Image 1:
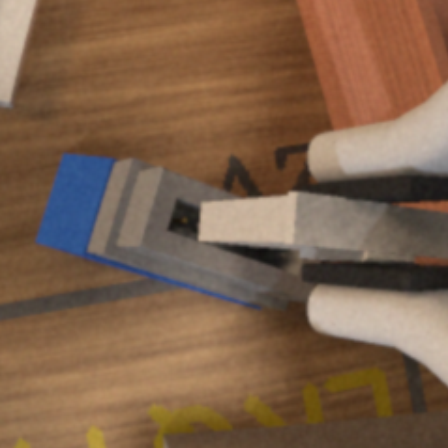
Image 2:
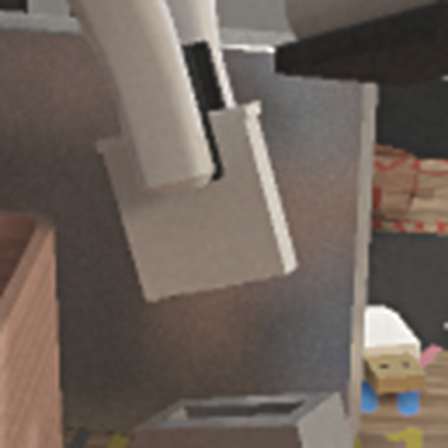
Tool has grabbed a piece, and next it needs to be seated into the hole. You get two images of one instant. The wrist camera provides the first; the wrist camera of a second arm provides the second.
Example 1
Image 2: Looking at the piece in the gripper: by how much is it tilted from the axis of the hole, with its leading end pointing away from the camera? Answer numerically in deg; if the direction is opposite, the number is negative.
0
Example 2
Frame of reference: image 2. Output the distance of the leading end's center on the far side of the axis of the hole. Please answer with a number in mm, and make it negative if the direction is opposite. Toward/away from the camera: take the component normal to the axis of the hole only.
-2.8
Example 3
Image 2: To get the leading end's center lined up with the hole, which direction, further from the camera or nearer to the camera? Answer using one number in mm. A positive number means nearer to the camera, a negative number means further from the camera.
-2.8
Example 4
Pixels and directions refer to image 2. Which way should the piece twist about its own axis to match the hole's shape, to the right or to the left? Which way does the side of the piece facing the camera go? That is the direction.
left
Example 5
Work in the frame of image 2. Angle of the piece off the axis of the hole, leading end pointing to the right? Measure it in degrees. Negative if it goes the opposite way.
1
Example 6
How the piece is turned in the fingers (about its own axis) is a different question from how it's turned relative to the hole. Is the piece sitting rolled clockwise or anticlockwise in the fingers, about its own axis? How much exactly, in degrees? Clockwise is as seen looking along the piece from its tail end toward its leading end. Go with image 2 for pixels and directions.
clockwise, 5°
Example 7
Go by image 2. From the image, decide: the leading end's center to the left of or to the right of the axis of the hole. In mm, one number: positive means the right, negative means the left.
3.3
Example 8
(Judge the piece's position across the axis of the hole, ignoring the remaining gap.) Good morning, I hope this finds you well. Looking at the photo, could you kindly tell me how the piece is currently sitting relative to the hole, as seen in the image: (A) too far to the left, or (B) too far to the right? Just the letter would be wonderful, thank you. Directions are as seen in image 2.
B
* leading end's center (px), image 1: (279, 229)
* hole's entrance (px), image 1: (239, 238)
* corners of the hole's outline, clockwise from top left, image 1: (176, 197), (306, 245), (298, 275), (166, 230)
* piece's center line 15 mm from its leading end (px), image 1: (332, 229)
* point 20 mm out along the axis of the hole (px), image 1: (292, 238)
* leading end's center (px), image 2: (221, 284)
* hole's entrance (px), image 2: (234, 410)
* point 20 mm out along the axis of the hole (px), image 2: (206, 304)
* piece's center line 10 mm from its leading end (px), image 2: (205, 229)
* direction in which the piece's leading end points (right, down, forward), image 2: [0.25, 0.95, 0.20]
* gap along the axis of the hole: 23.3 mm
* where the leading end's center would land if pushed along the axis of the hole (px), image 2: (253, 409)
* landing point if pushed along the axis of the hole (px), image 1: (218, 230)
